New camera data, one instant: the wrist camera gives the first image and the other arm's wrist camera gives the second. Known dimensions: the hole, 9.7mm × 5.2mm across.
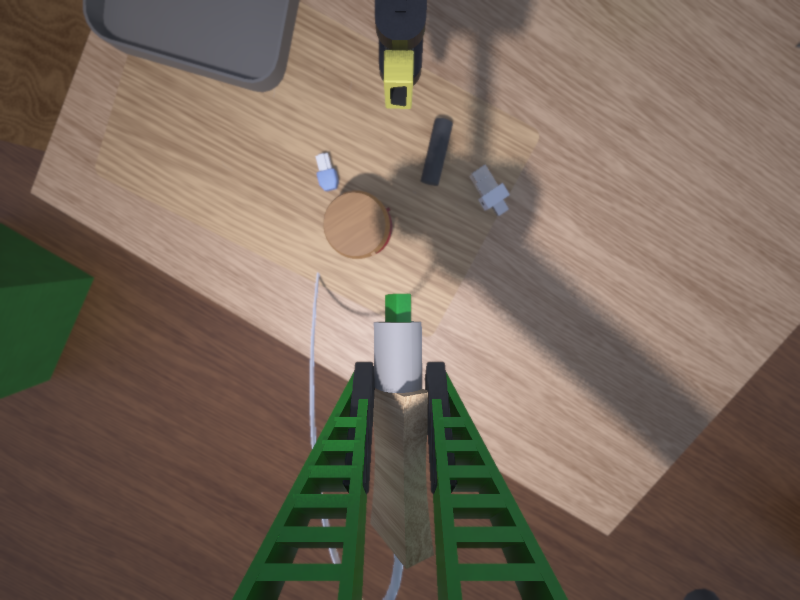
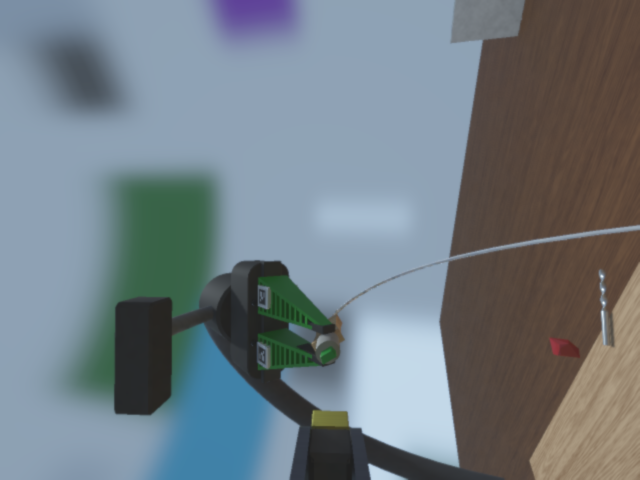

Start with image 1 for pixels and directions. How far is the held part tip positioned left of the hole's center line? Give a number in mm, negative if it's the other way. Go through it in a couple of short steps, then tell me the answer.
Tip at (397, 294), hole at (398, 96)
Gap along the axis ≈ 62.3 mm
Pushed straight in, it lands at (401, 93)
Its miss has a component of 3.5 px right
Scale that way ≈ 3.2 px/mm
Offset = 3.5 / 3.2 = 1.1 mm
So: -1.1
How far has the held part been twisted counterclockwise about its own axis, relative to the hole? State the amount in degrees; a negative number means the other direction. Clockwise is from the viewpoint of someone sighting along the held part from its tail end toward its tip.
-31
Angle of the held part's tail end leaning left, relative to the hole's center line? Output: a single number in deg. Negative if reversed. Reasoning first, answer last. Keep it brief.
Tip at (397, 294)
50 mm back along its center line: (398, 460)
If it were straight, that would be at (392, 460)
The difference has a component of 6.0 px right
At about 3.33 px/mm, that's 6.0 / 3.33 = 1.8 mm
Its tail end leans asin(1.8 / 50) = 2° that way, so its tip points left
So: -2
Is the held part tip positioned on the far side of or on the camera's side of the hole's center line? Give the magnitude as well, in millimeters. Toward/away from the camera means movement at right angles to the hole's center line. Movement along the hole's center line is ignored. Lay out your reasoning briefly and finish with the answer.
Image 1: tip at (397, 294), hole at (398, 96)
Image 2: tip at (327, 357), hole at (330, 421)
Let g be the gap along the axis, d the offset away from image 1's camera, and s the offset to the right in image 1
s ≈ 1.1 mm
In image 1 it looks 50.9 mm out along the axis: 0.83 g + 0.56 d = 50.9
In image 2 it looks -1.6 mm across the axis (right is positive): 1.0 d + 0.02 s = -1.6
Solving: g = 62.4 mm, d = -1.6 mm
So: camera's side, 1.6 mm
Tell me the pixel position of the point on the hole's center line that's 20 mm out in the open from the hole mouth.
(396, 159)
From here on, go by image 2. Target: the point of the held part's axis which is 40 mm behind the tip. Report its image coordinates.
(328, 336)
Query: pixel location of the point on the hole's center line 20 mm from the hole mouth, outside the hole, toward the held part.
(330, 393)
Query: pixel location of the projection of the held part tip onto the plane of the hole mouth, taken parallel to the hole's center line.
(326, 424)
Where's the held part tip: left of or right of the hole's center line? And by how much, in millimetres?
left, 1.6 mm
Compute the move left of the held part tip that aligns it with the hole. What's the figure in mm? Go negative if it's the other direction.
-1.6
